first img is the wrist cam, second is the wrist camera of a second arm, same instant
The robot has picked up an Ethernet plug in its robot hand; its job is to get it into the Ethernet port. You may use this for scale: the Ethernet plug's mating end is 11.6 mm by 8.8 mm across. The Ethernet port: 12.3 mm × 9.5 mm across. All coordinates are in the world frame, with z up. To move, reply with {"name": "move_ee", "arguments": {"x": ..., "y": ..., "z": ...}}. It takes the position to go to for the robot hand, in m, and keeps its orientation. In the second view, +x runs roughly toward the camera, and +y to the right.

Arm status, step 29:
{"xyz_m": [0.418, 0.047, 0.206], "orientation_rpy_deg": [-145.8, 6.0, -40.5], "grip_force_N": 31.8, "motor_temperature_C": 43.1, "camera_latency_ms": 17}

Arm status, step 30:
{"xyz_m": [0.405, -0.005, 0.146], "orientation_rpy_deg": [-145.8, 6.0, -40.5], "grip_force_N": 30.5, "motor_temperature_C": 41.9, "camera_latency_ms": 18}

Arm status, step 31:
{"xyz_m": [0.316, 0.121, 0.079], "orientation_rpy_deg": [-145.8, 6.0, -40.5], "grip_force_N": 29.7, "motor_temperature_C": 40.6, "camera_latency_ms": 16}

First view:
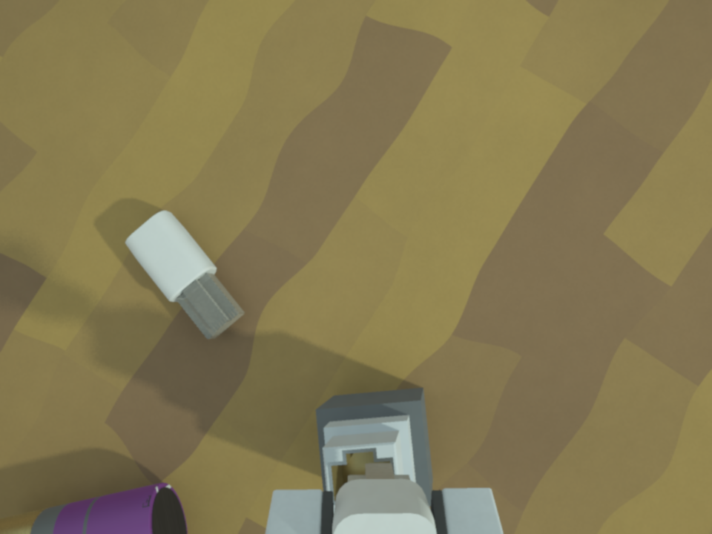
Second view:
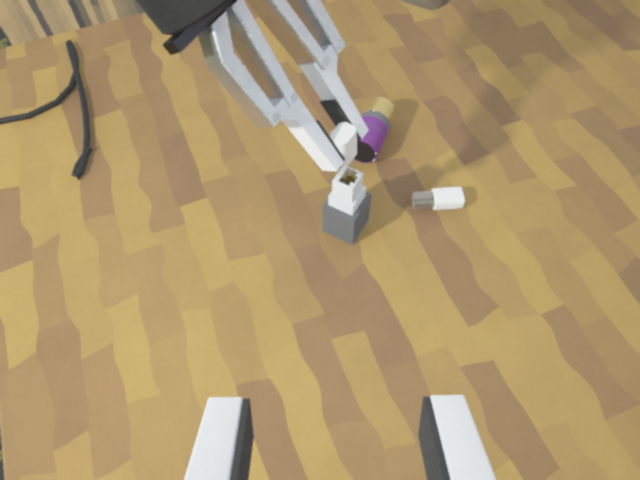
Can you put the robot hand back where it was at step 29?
{"name": "move_ee", "arguments": {"x": 0.418, "y": 0.047, "z": 0.206}}
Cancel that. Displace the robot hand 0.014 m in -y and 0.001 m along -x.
{"name": "move_ee", "arguments": {"x": 0.315, "y": 0.107, "z": 0.079}}
